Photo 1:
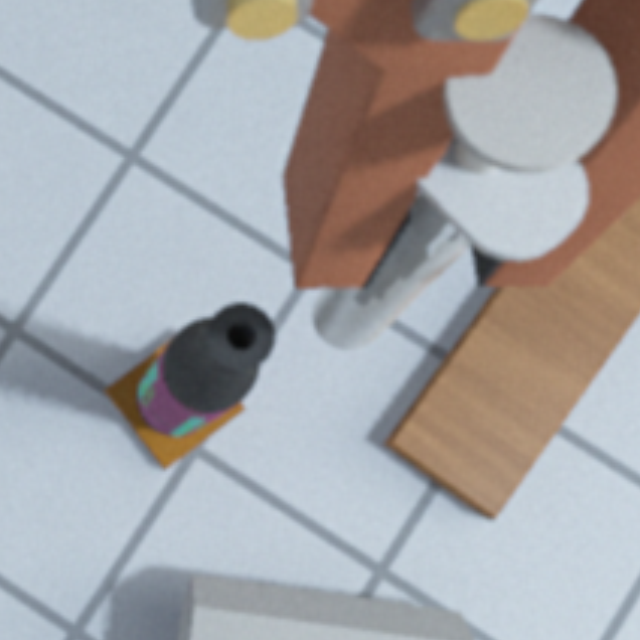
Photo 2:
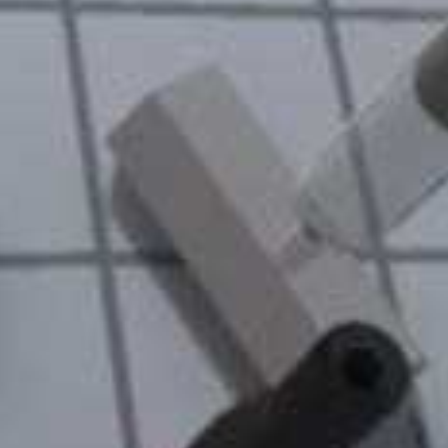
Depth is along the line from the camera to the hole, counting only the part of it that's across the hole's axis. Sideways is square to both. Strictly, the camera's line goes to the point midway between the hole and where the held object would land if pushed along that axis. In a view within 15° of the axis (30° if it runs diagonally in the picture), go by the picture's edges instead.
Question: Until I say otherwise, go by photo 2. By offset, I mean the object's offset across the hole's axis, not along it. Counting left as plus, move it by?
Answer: -13.2 mm
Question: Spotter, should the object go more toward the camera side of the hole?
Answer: Yes
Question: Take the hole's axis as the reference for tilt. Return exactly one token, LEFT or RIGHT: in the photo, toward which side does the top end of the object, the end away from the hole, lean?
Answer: RIGHT
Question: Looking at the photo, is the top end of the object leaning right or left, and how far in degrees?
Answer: Right, 4°
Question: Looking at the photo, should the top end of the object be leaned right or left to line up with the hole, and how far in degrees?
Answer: Left, 4°
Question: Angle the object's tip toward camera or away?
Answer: toward
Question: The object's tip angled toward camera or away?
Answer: away
